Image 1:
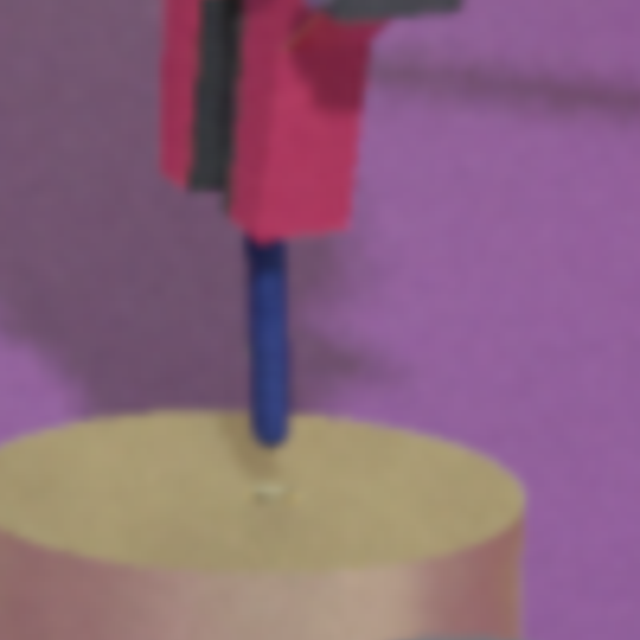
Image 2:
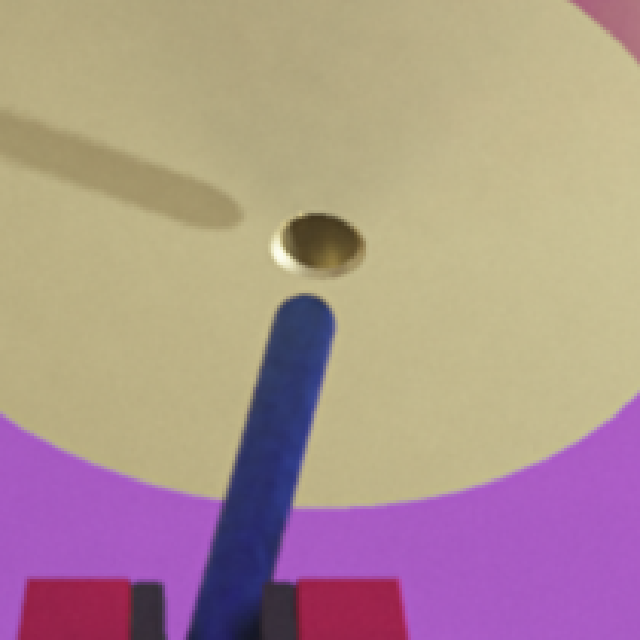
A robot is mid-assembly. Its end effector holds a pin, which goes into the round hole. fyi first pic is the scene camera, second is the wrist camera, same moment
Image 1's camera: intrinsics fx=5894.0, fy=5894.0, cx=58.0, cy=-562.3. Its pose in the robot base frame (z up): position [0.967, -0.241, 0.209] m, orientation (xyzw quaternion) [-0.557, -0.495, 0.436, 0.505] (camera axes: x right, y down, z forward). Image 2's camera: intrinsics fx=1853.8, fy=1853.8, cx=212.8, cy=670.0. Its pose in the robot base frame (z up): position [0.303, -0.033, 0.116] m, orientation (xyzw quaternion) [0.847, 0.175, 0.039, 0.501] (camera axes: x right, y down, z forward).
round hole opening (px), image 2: (318, 247)
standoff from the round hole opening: 5.1 mm
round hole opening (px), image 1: (274, 494)
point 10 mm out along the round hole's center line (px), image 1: (275, 406)
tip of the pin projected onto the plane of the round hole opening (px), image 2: (316, 249)
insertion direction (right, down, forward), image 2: [0.11, -0.86, 0.50]
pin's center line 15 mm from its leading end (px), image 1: (267, 314)
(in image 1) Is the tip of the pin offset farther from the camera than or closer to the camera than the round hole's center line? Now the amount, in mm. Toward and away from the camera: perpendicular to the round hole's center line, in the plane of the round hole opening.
0.0 mm
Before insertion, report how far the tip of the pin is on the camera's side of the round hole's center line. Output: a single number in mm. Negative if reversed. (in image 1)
0.0
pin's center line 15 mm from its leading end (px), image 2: (267, 464)
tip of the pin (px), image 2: (310, 301)
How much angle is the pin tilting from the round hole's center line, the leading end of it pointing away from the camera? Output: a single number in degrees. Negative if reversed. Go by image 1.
-6
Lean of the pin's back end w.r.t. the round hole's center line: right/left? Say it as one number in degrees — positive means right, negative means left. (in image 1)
-3
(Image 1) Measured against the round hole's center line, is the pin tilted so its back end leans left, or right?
left
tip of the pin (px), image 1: (272, 449)
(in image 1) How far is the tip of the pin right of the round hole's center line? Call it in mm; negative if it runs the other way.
-0.3
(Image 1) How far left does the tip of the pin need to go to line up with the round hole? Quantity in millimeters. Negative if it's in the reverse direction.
-0.3
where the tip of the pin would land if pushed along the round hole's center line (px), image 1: (271, 493)
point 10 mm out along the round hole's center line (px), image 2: (307, 352)
